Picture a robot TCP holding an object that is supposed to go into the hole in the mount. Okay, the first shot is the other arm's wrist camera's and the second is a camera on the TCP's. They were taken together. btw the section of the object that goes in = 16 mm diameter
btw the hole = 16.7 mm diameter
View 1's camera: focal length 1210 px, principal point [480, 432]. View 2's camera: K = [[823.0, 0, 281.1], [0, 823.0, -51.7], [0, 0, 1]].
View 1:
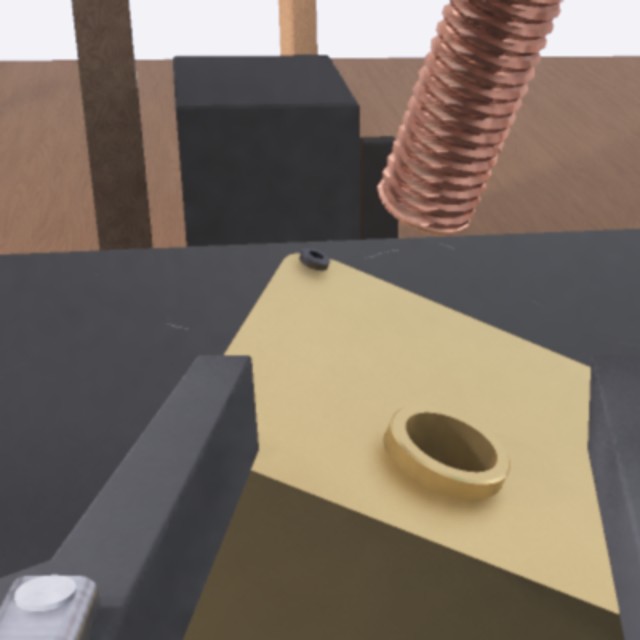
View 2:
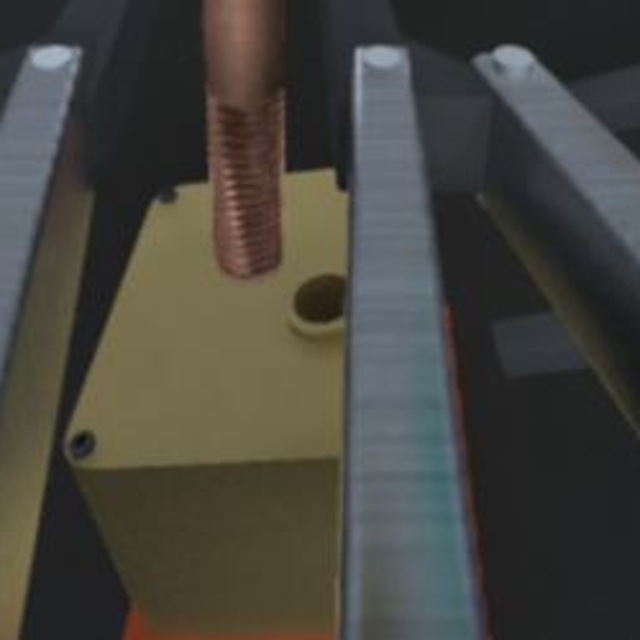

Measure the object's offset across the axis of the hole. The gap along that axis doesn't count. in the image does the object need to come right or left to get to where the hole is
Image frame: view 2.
right
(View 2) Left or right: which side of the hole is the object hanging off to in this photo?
left
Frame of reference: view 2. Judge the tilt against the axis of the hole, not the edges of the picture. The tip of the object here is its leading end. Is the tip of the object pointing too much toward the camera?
No
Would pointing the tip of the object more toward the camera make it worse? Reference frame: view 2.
No
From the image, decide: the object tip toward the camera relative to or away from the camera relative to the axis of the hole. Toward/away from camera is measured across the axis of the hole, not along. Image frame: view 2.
toward
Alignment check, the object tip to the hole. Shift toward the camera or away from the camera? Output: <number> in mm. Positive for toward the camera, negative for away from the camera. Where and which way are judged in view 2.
-15.5
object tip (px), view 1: [424, 206]
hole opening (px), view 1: [452, 441]
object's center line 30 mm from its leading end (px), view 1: [490, 38]
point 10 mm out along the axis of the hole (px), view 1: [474, 392]
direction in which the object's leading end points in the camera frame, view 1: [-0.35, 0.69, 0.64]
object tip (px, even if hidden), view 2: [248, 258]
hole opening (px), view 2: [324, 298]
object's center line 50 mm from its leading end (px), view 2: [244, 67]
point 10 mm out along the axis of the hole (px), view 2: [316, 268]
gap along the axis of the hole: 32.6 mm
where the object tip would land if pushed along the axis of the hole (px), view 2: [279, 363]
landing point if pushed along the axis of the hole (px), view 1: [355, 373]
